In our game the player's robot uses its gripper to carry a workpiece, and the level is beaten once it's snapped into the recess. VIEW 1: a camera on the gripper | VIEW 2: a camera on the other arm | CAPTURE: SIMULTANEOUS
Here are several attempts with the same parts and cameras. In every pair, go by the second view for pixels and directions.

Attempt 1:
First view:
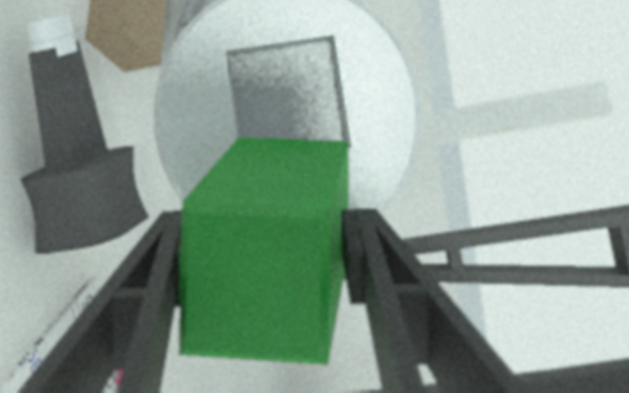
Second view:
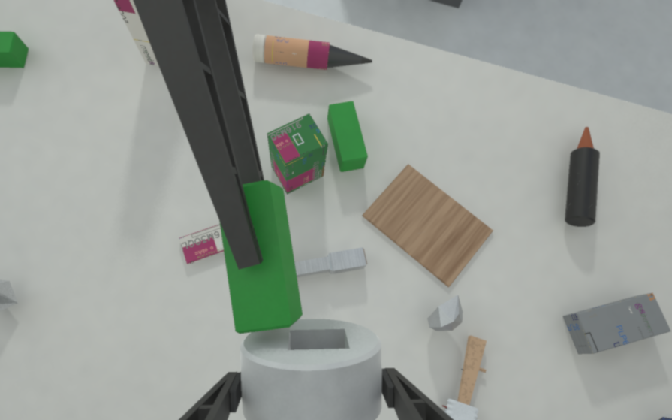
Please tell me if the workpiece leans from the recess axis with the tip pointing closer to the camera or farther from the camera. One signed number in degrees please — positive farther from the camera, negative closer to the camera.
-9
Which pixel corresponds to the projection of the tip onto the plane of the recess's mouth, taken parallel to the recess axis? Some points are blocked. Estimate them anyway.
[271, 338]

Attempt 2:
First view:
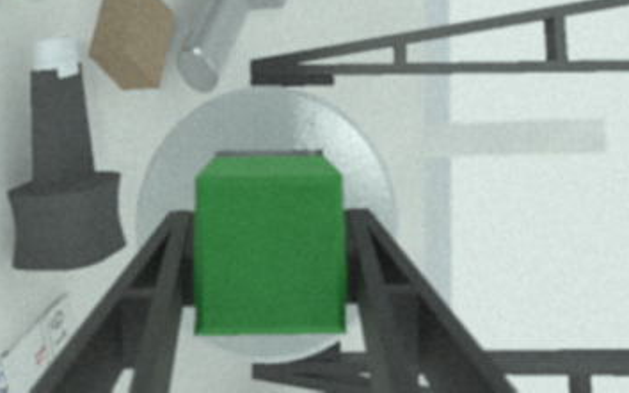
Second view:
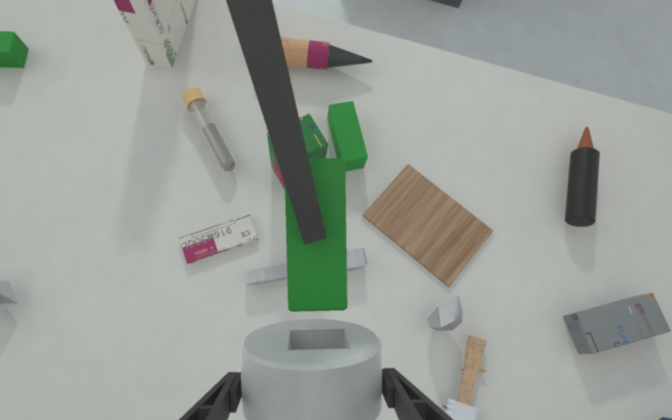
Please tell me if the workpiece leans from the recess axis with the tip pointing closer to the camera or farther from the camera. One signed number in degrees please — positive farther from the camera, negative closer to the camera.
0
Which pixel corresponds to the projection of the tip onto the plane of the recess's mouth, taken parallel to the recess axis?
[317, 338]

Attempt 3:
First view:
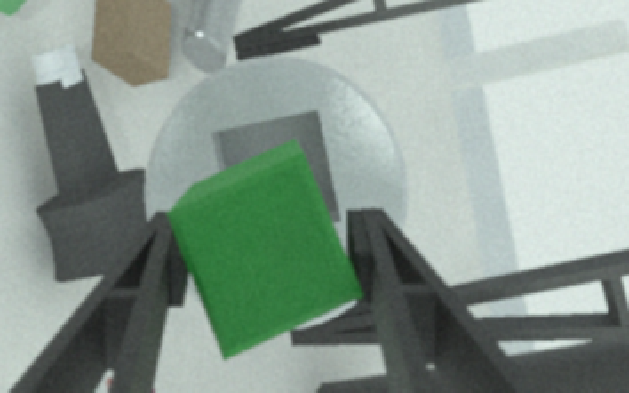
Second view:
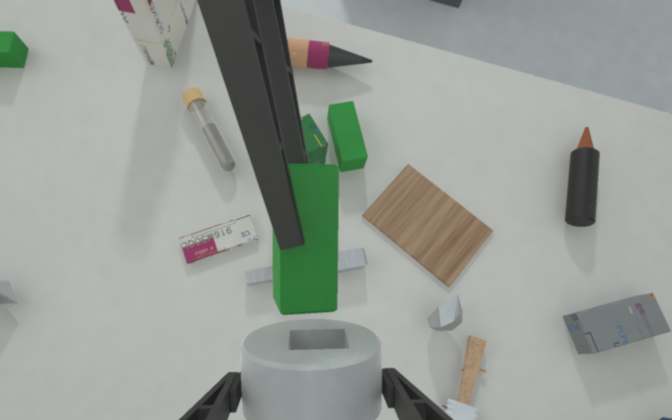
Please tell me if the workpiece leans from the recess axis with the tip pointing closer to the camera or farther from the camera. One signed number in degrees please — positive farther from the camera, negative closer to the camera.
2
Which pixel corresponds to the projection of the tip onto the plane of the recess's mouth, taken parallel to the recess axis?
[304, 336]
